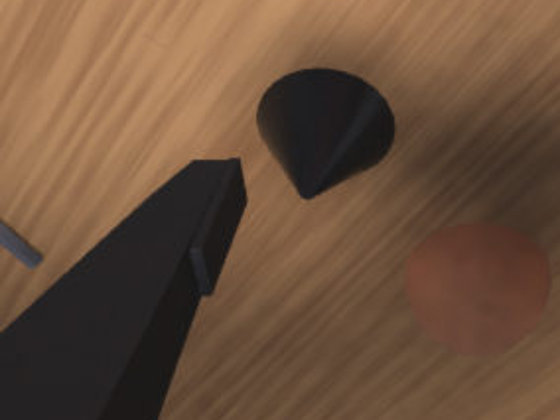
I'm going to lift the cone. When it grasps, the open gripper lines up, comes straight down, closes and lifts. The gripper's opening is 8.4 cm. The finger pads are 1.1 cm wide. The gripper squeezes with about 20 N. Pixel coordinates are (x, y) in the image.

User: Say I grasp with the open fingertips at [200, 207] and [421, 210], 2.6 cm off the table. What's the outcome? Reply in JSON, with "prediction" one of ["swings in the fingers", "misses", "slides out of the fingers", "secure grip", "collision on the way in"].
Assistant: {"prediction": "misses"}
